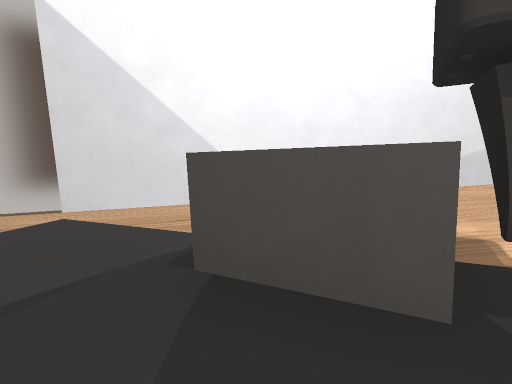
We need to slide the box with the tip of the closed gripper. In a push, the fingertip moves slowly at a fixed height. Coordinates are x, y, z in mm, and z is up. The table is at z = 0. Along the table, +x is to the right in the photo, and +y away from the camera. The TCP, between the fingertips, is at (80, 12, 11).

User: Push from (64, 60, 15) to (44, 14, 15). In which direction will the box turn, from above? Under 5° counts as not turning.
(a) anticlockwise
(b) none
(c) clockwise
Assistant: c
